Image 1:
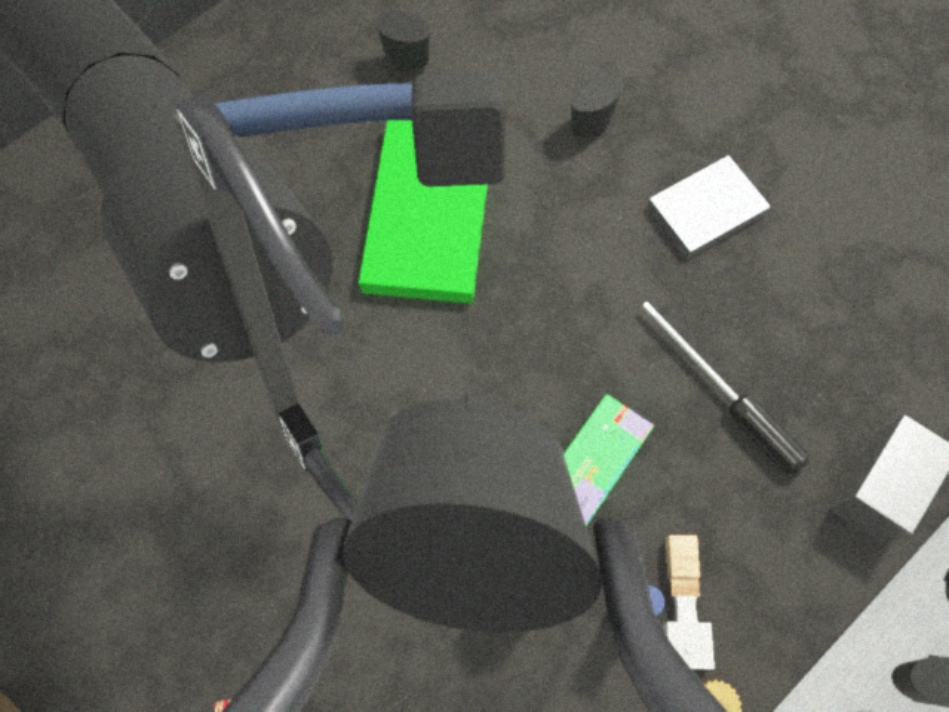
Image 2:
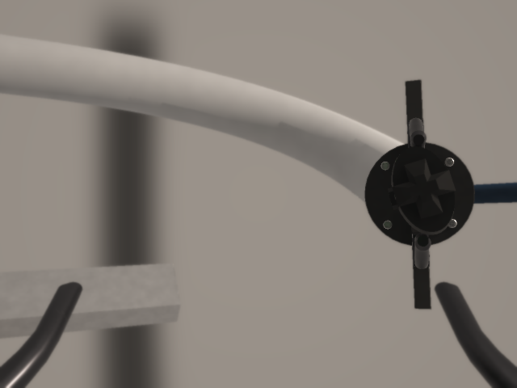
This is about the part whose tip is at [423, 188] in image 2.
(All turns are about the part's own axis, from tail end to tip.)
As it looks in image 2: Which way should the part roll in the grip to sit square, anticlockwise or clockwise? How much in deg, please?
14.5 degrees clockwise

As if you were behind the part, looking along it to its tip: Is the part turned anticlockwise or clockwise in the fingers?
Clockwise

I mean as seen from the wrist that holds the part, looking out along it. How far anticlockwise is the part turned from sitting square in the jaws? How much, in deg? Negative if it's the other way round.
-14.5

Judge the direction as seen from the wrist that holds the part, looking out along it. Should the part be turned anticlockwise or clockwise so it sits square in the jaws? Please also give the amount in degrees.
14.5 degrees anticlockwise
